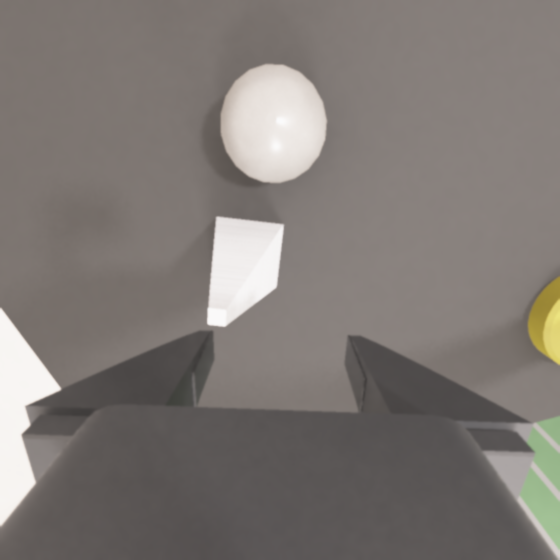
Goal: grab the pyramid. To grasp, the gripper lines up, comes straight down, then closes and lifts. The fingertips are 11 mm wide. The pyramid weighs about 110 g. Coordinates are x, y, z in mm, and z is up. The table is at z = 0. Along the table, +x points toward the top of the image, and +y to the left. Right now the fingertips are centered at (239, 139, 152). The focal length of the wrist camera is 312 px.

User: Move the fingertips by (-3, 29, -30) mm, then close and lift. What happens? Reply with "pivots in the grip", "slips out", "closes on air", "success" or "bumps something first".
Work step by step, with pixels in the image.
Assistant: Open fingertips: (163, 314) and (266, 317)
Their height above the table: 122 mm
Way in: clear.
Between the pads: nothing. They close 3 mm short of it.
Answer: closes on air

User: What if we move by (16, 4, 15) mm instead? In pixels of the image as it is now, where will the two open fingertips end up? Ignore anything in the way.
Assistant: (184, 322) and (344, 328)

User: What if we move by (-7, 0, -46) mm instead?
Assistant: (235, 308) and (327, 311)

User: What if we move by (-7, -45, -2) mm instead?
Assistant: (344, 361) and (472, 365)

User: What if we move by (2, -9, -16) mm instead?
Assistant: (245, 320) and (362, 324)

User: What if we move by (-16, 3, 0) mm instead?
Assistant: (208, 383) and (334, 387)

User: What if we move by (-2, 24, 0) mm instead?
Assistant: (144, 349) and (274, 353)

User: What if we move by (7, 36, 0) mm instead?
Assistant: (106, 326) and (239, 331)
